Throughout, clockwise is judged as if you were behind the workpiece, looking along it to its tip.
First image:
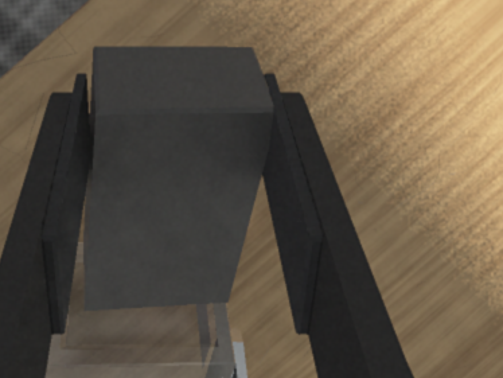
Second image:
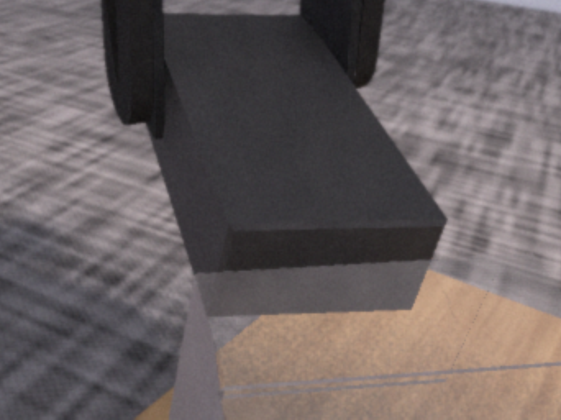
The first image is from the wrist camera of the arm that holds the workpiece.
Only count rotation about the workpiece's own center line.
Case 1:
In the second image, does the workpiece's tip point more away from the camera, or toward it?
toward
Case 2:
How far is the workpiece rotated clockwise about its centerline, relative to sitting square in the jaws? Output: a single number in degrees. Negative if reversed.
-7
